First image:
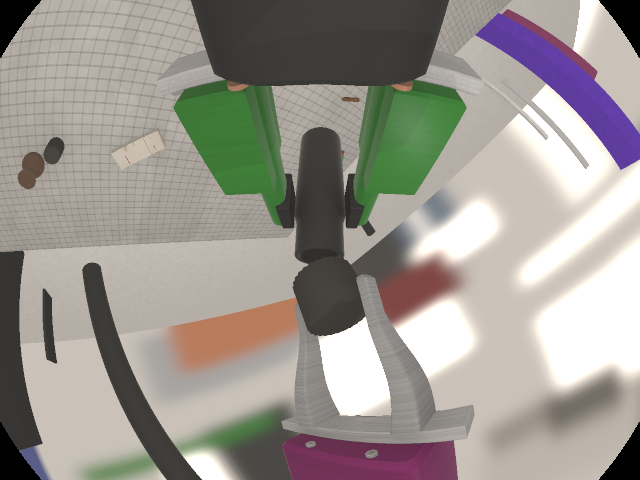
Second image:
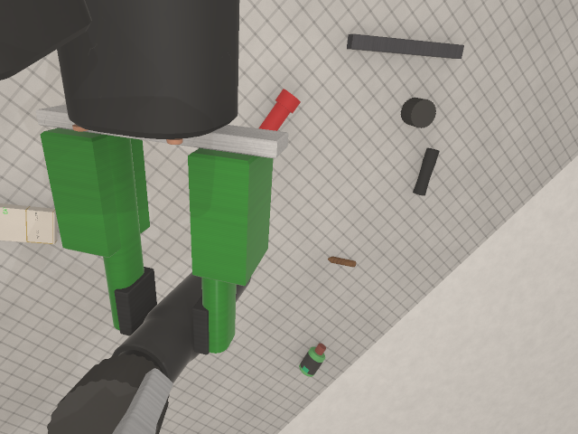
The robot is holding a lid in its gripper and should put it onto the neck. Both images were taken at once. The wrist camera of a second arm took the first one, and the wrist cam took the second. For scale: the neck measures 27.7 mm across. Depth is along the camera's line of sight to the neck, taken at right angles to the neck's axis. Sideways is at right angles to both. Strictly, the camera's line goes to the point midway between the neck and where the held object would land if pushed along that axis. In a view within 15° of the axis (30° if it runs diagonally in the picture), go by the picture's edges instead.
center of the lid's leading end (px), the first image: (323, 279)
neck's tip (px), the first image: (319, 257)
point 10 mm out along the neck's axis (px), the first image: (319, 274)
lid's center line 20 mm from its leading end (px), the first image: (337, 309)
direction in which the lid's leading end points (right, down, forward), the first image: [-0.34, -0.61, 0.72]
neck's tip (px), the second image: (139, 373)
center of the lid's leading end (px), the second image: (123, 398)
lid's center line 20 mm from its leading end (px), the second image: (108, 424)
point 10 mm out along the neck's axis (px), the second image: (124, 390)
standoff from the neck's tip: 13 mm
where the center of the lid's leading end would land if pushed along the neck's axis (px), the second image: (143, 374)
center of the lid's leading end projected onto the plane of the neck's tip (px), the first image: (323, 257)

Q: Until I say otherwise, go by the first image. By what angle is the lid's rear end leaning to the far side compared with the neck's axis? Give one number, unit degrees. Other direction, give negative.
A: -23

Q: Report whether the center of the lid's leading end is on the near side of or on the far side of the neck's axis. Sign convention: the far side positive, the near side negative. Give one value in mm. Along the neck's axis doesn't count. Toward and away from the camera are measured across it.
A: 0

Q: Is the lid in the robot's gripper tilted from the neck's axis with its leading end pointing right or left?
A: left

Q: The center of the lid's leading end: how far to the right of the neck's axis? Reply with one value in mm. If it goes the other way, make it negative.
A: 2
